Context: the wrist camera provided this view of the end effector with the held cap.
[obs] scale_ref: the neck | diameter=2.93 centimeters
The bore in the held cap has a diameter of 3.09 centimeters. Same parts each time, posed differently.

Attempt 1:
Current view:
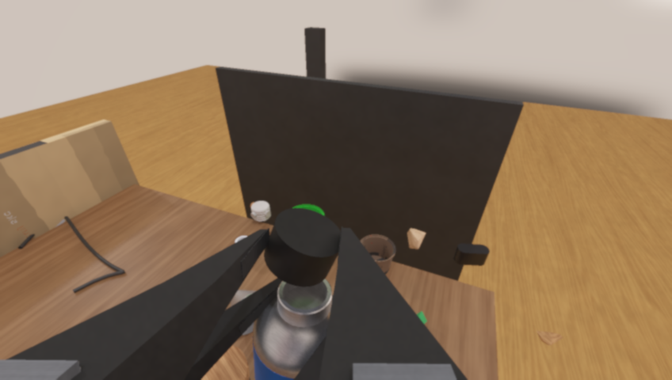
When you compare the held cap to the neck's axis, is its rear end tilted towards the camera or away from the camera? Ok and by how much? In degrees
Towards, 2 deg
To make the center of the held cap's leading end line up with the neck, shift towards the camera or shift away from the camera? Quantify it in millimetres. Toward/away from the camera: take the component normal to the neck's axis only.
Towards, 6.1 mm
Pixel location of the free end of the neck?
(305, 290)
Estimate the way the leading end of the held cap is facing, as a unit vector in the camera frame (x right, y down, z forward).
[-0.38, 0.81, 0.45]

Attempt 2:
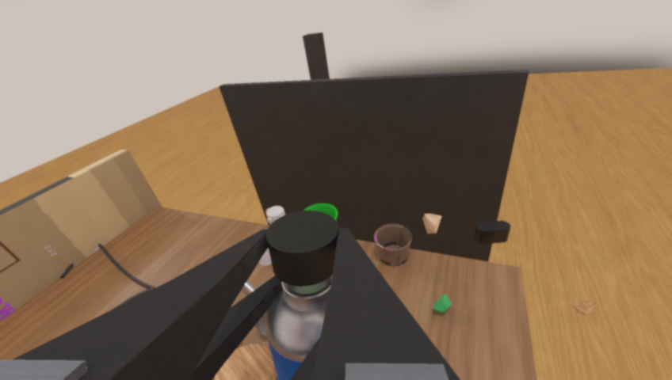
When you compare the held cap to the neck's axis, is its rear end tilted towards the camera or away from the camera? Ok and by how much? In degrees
0 deg
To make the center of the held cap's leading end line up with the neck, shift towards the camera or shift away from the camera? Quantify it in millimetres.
0.0 mm
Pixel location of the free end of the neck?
(308, 276)
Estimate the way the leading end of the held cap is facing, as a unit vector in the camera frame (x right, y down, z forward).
[0.04, 0.88, 0.47]

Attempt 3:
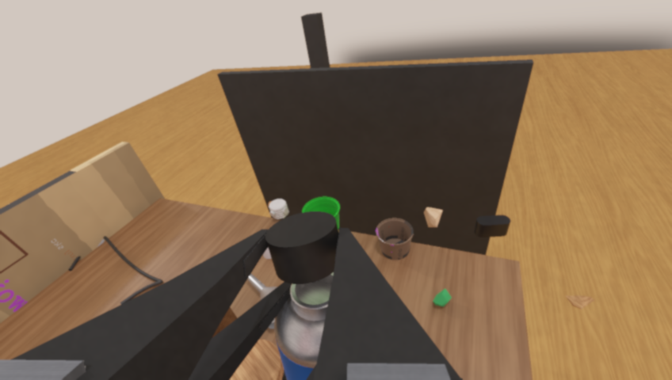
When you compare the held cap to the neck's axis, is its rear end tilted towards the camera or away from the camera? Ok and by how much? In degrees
Away, 12 deg
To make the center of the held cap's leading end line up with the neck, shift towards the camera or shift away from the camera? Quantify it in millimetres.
Away, 1.9 mm
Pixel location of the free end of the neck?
(316, 286)
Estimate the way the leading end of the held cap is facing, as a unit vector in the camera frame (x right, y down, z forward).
[0.17, 0.92, 0.35]
